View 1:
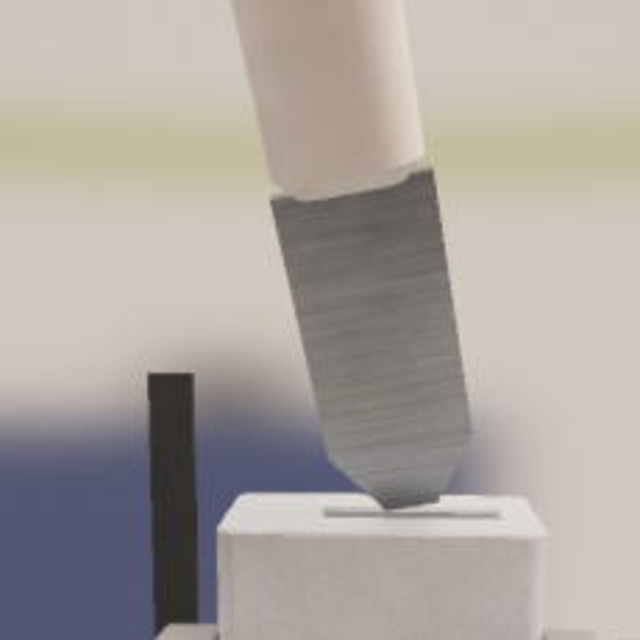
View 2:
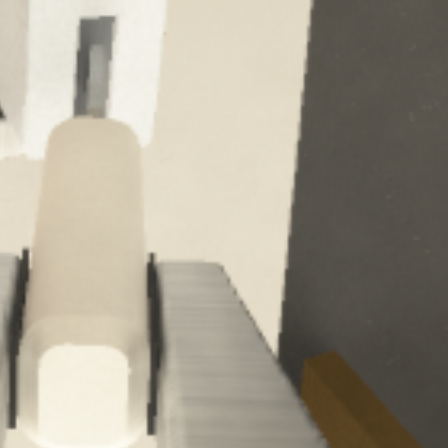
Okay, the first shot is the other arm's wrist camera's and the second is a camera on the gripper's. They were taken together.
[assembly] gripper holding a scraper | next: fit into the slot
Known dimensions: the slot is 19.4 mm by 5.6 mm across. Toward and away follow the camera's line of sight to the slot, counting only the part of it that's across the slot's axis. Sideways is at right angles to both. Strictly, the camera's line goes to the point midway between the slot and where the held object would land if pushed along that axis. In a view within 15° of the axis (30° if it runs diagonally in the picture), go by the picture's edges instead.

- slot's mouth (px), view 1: (409, 512)
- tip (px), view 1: (411, 505)
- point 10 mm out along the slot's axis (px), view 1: (411, 423)
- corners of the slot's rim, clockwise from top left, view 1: (324, 506), (493, 508), (498, 518), (322, 516)
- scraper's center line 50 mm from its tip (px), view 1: (321, 26)
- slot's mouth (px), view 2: (94, 75)
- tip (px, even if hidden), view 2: (96, 79)
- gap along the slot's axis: 0.9 mm
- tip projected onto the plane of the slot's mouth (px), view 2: (94, 77)
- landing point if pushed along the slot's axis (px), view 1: (411, 512)
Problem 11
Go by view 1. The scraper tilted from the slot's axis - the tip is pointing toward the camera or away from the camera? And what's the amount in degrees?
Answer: away, 19 degrees
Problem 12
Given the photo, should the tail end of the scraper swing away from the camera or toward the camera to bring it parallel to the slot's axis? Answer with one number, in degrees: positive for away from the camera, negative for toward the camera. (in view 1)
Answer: +19
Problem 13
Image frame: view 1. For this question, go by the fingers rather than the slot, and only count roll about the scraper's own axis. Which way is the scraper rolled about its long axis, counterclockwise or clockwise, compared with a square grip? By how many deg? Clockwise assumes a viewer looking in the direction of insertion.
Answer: 0 degrees
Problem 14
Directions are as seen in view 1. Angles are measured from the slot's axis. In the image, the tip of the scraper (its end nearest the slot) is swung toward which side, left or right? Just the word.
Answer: right
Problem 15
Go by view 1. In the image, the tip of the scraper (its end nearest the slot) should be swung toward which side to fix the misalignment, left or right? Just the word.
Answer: left
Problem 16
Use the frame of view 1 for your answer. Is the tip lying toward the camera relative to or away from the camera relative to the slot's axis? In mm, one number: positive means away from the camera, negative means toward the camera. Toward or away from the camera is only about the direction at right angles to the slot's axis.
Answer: +0.1
